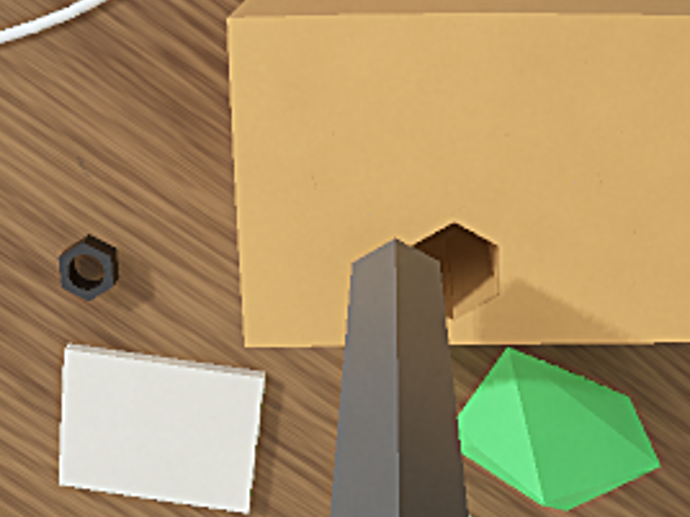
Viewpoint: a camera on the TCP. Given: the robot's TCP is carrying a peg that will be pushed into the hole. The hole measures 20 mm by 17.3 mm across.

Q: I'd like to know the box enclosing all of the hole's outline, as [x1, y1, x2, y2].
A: [408, 224, 499, 317]

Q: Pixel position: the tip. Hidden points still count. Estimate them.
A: (396, 286)

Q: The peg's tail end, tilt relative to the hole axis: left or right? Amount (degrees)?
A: 0.4° right

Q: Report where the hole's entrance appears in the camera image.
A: (454, 271)

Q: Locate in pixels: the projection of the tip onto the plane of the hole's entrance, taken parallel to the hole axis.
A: (396, 257)

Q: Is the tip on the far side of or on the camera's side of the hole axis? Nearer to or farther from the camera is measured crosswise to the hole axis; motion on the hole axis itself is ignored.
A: camera's side

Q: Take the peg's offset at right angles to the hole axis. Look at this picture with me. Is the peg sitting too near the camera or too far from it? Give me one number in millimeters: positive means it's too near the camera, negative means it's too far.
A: +3.5 mm

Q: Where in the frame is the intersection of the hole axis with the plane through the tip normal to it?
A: (457, 300)

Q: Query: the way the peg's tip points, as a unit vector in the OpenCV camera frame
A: [0.00, -0.38, 0.93]

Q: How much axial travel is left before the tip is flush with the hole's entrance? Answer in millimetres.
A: 15.8 mm

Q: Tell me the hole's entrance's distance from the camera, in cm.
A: 24.0 cm

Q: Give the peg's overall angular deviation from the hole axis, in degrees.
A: 0.4
